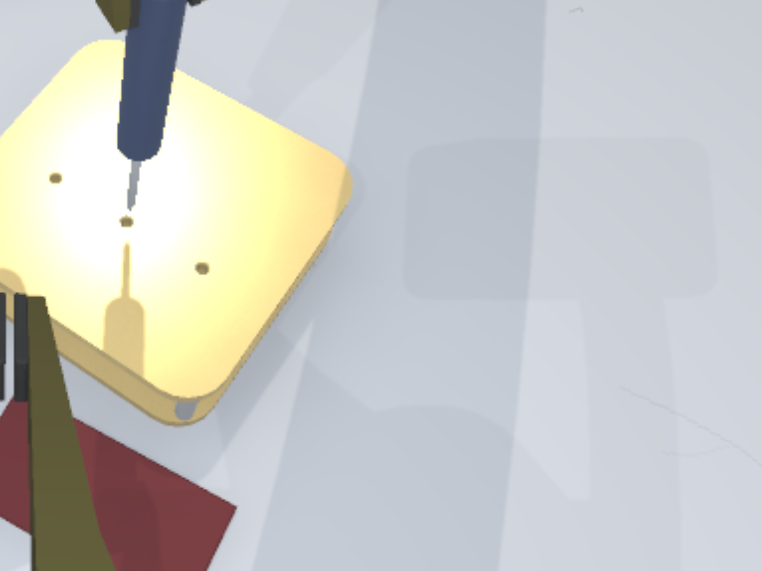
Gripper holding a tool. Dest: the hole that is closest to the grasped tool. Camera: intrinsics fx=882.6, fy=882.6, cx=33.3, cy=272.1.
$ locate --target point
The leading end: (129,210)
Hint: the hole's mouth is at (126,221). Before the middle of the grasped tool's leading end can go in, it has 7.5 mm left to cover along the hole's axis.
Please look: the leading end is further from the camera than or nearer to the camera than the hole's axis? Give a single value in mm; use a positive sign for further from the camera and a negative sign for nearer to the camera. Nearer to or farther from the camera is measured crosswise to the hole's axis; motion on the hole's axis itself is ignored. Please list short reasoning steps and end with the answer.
Leading end at (129,210), hole at (126,221)
Gap along the axis ≈ 7.5 mm
Pushed straight in, it lands at (128,224)
Its miss has a component of 3.0 px nearer to the camera
Scale that way ≈ 3.32 px/mm
Offset = 3.0 / 3.32 = 0.9 mm
So: -0.9
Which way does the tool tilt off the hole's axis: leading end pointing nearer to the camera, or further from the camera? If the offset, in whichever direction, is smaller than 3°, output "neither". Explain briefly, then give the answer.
If it were straight, the tool would be seen about 30° from end-on
It's seen about 29° from end-on
Its rear end leans 30 - 29 = 1° nearer to the camera, so its leading end points further from the camera
So: neither
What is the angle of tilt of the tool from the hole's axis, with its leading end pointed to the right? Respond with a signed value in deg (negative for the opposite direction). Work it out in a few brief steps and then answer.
Leading end at (129,210)
50 mm back along its center line: (145,93)
If it were straight, that would be at (141,87)
The difference has a component of 4.6 px to the right
At about 4.94 px/mm, that's 4.6 / 4.94 = 0.9 mm
Its rear end leans asin(0.9 / 50) = 1° that way, so its leading end points to the left
So: -1
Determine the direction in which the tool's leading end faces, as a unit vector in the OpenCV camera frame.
[0.03, 0.41, 0.91]
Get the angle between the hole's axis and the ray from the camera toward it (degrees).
30
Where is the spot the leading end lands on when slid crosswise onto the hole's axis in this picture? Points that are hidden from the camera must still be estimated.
(128,207)
